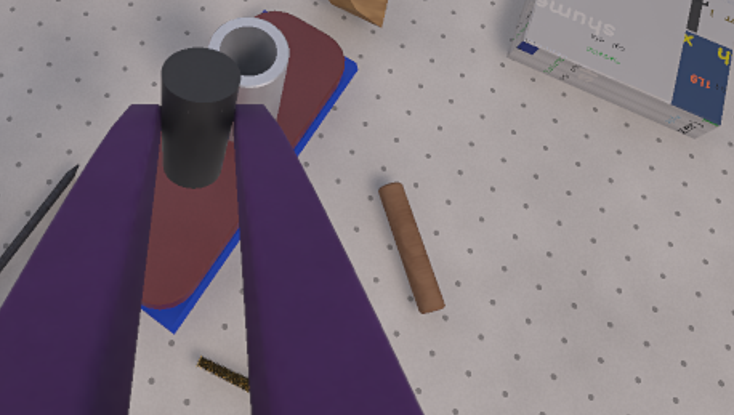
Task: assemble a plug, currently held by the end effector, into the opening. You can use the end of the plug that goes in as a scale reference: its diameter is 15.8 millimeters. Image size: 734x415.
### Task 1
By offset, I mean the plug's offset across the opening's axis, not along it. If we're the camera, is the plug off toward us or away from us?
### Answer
toward us

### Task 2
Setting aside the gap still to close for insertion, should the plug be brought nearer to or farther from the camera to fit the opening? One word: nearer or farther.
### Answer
farther

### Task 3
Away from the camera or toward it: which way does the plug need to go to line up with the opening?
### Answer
away

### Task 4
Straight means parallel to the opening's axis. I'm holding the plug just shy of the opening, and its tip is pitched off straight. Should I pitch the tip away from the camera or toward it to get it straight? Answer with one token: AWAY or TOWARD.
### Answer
AWAY

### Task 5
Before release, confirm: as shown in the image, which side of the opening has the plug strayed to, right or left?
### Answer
Left

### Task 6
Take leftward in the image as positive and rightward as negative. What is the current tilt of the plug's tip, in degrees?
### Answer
4°

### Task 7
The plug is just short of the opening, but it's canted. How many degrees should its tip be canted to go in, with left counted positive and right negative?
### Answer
-4°

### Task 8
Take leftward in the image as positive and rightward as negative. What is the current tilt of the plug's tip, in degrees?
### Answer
4°
